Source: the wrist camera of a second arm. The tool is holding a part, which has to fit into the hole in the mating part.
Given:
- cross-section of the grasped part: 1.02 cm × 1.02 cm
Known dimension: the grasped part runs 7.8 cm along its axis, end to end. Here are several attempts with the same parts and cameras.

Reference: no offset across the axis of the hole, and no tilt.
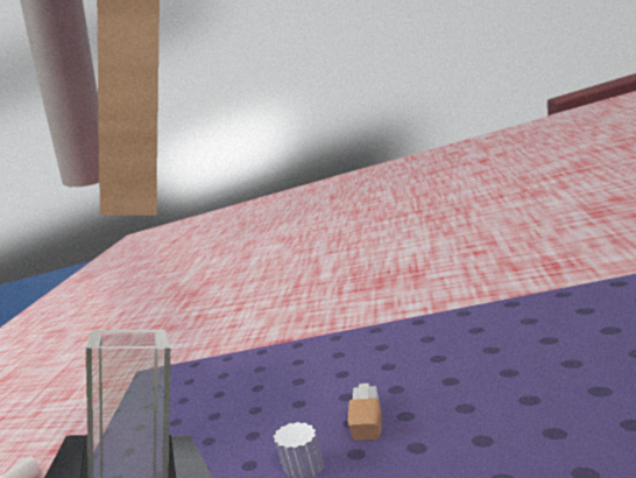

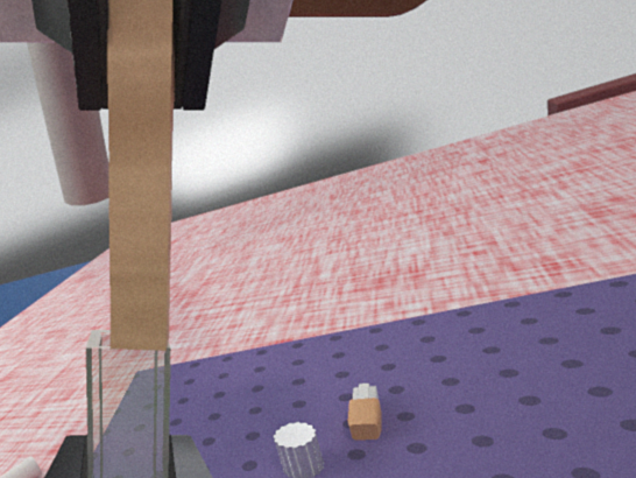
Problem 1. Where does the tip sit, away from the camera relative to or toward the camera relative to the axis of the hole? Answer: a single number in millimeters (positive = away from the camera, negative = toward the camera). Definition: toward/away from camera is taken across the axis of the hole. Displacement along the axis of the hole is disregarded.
-4.1
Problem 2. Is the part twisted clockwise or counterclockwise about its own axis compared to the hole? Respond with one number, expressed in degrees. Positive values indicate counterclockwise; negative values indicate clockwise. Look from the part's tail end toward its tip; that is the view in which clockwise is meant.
-8
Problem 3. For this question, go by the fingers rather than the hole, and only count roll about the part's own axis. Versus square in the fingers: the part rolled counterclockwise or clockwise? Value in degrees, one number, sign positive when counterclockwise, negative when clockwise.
-8

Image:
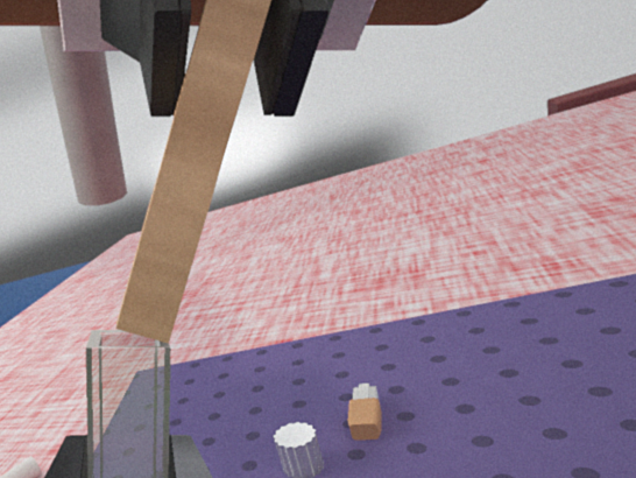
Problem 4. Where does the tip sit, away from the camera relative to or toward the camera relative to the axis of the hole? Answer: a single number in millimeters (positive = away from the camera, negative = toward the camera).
-1.9
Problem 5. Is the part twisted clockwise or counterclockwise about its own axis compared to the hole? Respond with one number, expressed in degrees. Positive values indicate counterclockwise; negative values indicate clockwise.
0
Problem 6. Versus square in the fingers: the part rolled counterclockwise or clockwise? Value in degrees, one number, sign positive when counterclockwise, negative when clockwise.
1

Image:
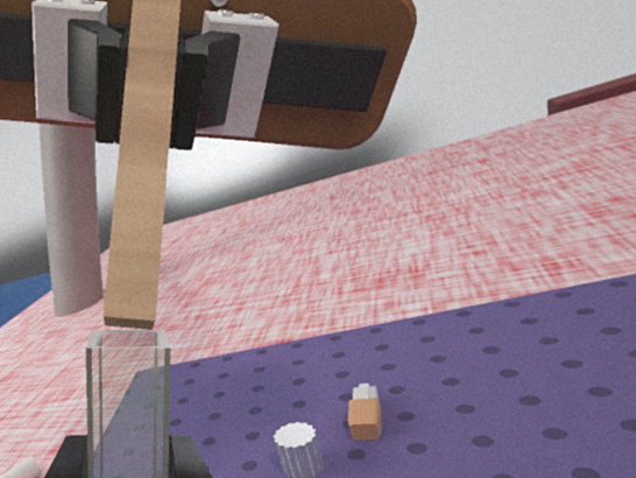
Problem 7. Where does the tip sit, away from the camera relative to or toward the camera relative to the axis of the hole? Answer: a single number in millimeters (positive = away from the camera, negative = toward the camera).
2.8
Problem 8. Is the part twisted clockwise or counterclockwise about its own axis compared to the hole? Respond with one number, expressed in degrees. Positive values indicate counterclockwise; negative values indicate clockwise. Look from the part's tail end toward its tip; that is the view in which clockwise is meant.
0
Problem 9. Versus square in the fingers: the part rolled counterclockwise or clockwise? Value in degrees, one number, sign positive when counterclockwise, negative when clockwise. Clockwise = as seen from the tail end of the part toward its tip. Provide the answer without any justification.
0

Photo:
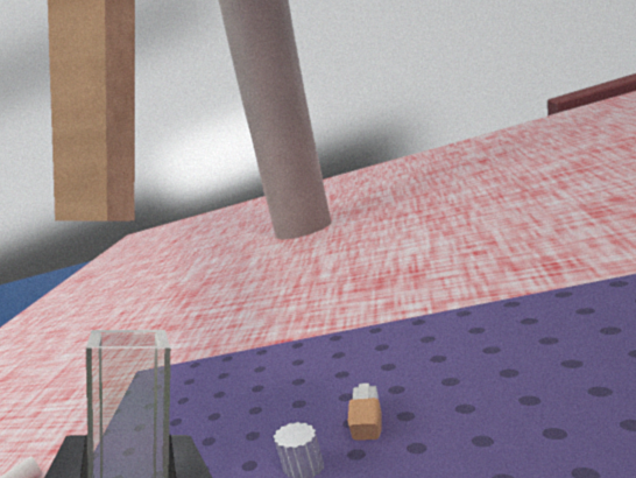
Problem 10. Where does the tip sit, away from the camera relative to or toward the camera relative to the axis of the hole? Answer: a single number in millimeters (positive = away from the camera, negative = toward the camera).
-7.1
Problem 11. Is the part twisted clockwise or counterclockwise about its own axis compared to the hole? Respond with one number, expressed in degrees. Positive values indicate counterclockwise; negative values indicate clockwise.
-27
